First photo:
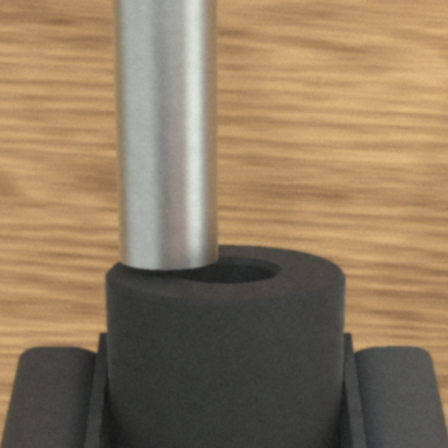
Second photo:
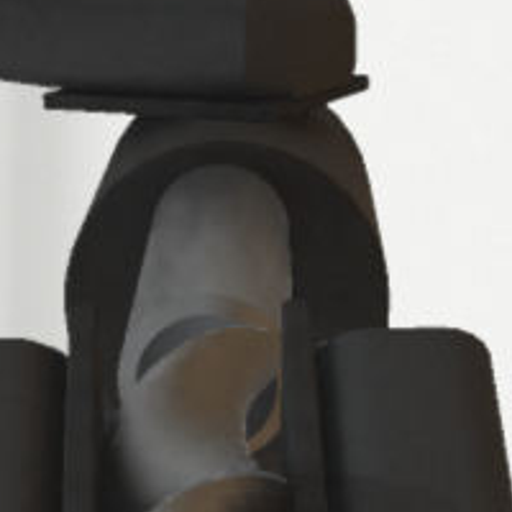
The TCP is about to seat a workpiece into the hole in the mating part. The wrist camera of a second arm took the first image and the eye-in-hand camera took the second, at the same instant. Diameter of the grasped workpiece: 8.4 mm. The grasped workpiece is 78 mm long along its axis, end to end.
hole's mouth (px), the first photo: (225, 269)
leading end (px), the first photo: (168, 268)
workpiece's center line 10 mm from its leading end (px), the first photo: (166, 150)
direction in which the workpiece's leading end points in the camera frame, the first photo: [0.00, 0.96, 0.27]
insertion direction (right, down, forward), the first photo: [0.00, 0.96, 0.28]
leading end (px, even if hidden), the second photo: (220, 228)
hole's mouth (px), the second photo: (226, 303)
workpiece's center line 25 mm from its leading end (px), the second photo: (211, 329)
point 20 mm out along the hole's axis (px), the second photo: (217, 392)
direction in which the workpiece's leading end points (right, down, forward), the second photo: [0.03, -0.23, 0.97]
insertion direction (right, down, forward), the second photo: [0.03, -0.23, 0.97]
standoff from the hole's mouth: 0.2 mm
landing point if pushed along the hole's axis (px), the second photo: (221, 228)
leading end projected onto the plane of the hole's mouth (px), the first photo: (168, 270)

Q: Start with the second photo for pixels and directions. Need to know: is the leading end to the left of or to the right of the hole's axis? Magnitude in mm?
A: 0.4 mm left

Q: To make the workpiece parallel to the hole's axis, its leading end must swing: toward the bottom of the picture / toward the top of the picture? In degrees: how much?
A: 0°

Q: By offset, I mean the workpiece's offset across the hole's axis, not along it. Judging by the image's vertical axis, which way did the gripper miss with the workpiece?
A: Up

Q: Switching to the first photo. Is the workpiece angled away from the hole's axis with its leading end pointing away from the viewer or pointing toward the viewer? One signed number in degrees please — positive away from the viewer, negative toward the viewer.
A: 0
